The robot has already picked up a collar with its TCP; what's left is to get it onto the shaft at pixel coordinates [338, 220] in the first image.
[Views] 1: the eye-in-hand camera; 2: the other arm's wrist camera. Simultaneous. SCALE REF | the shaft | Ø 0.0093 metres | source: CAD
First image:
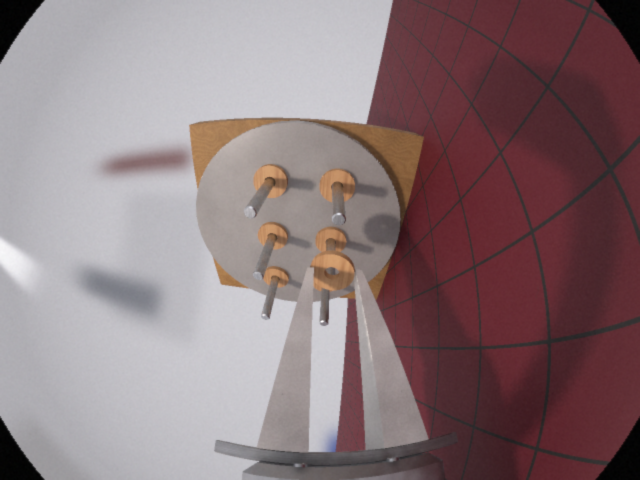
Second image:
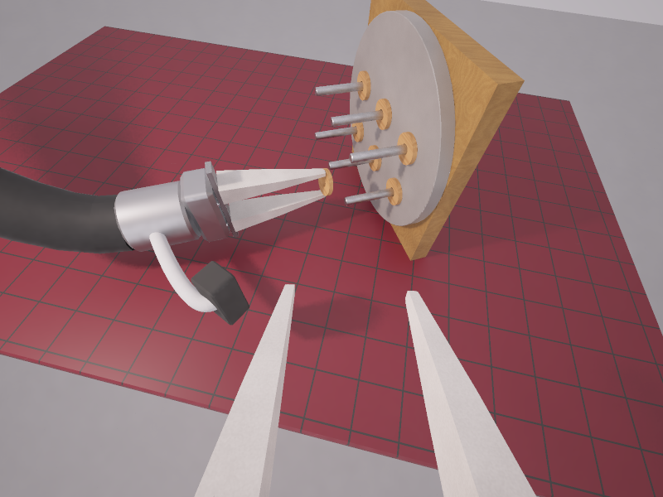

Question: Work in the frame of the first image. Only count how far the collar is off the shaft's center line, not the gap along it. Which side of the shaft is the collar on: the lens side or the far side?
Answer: the far side
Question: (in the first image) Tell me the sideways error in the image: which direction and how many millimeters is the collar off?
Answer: Left, 4.6 mm
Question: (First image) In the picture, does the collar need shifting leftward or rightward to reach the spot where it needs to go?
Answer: It needs shifting rightward.
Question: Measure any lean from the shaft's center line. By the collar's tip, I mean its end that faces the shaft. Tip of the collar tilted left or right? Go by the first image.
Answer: Right
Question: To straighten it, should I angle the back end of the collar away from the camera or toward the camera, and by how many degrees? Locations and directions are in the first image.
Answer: Away from the camera, 6.2 degrees
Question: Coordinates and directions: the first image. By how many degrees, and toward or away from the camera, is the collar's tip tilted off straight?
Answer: 6.2 degrees, away from the camera.
